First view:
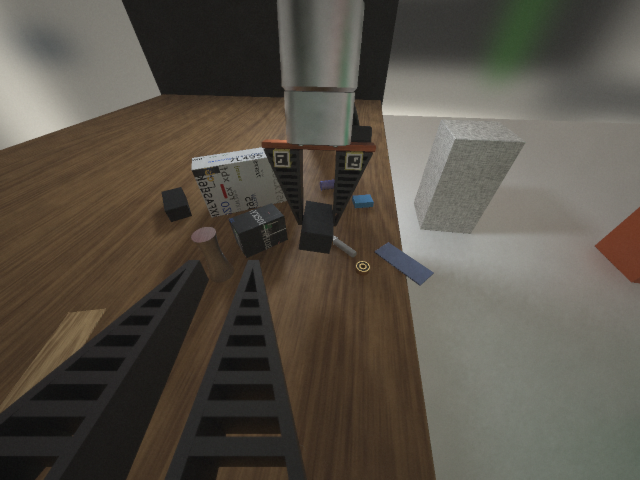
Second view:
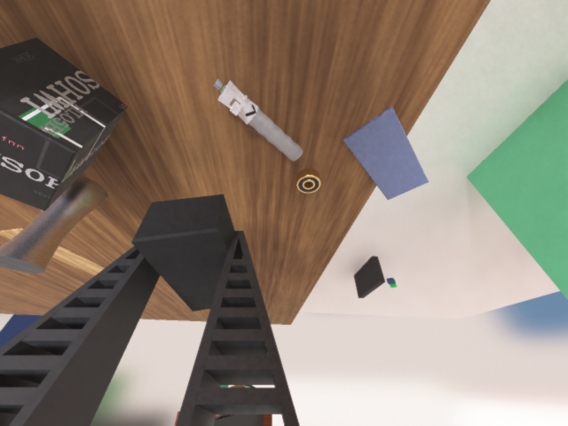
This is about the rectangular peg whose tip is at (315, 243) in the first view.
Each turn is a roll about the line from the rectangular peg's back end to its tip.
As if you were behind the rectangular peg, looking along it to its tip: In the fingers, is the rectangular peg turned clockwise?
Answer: no
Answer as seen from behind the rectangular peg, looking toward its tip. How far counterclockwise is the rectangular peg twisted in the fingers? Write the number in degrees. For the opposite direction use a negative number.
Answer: 8
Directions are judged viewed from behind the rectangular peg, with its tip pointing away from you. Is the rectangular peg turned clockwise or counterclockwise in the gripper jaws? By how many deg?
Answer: counterclockwise, 8°
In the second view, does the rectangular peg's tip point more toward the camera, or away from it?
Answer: away
